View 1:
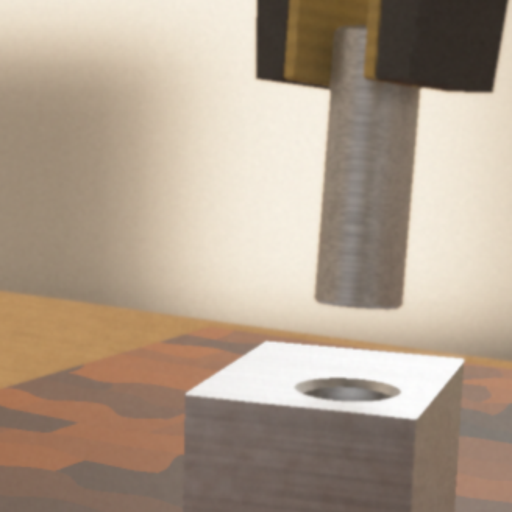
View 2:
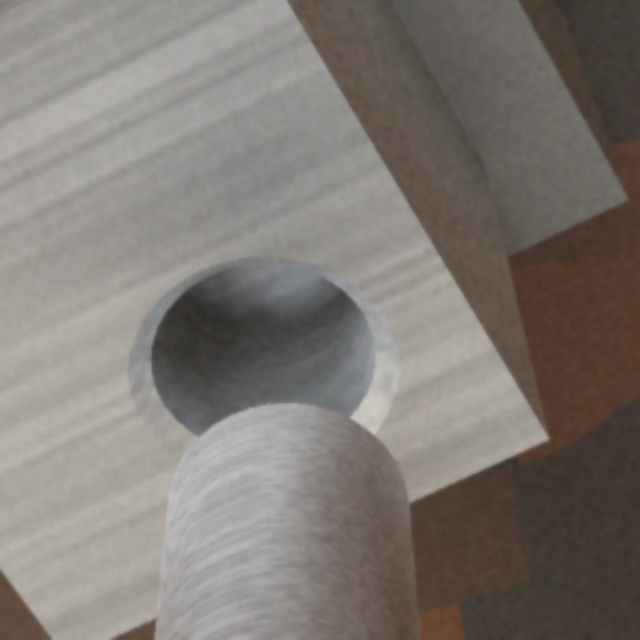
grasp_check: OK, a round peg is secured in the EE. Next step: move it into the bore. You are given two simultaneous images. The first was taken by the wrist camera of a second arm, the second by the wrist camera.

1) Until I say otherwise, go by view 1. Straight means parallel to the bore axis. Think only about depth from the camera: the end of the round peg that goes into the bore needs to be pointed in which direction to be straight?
Away from the camera
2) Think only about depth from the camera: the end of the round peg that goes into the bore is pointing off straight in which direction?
Toward the camera
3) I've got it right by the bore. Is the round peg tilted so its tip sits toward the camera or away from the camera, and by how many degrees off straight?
Tip toward the camera, 6°
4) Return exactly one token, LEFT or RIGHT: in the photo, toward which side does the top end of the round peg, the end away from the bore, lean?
RIGHT
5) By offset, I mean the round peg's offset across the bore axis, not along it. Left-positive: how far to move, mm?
1.1 mm
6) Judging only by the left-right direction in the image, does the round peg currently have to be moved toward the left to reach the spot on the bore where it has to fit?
Yes
